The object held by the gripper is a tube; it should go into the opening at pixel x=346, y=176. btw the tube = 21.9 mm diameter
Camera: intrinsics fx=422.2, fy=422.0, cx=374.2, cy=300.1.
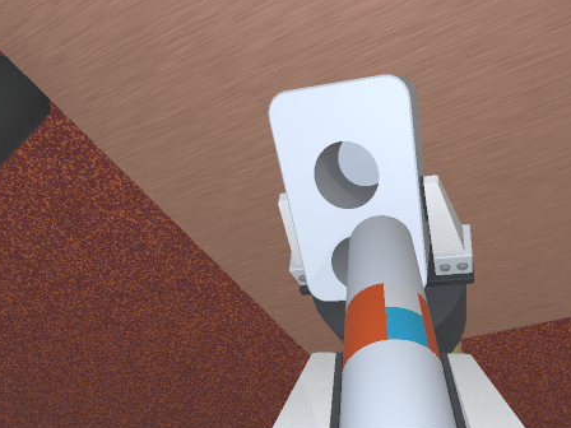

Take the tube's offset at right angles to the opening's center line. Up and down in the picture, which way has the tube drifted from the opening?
Down
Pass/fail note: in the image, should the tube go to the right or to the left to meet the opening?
To the left
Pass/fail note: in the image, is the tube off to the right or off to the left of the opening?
Off to the right
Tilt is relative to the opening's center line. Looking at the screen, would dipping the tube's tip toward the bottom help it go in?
Yes
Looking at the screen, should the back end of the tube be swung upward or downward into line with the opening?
upward
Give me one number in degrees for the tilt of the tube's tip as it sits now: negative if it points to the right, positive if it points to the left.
+10°
